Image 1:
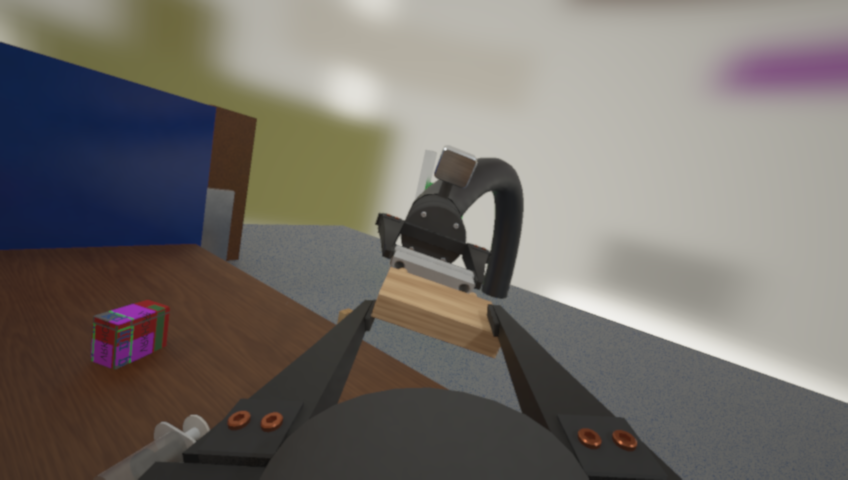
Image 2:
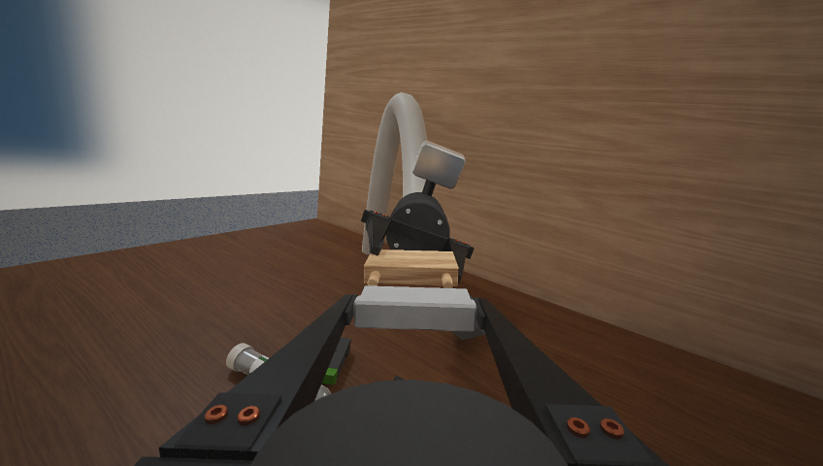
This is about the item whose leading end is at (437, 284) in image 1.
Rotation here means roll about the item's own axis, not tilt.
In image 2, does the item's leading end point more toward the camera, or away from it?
Toward

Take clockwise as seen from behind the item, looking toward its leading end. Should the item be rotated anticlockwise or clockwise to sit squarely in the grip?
Anticlockwise
